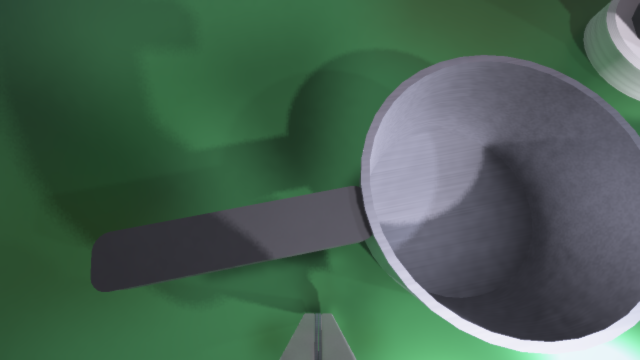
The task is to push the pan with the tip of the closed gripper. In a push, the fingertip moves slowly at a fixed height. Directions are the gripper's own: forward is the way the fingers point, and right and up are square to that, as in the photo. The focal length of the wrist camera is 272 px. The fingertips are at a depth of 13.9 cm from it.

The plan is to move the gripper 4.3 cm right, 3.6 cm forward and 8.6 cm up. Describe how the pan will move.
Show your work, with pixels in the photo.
The push goes from (318, 321) to (389, 151).
In the photo, it goes mostly up.
The center of mass is at (452, 203). Projected to the push's height, it's at (440, 208).
The push's line passes left of the center of mass.
Pushing up, left of the center of mass, turns it clockwise.
Answer: It slides, and turns clockwise by about 35° (seen from above).
